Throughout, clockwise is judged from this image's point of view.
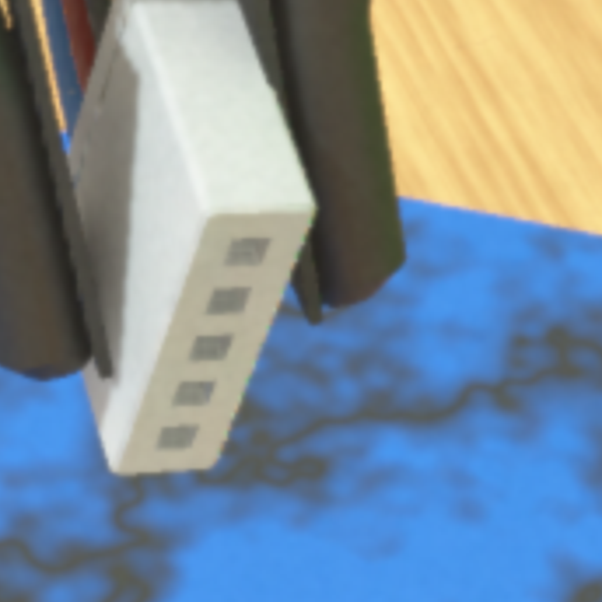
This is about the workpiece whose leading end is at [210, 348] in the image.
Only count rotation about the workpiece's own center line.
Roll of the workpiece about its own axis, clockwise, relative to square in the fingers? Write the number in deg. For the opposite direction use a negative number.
+18
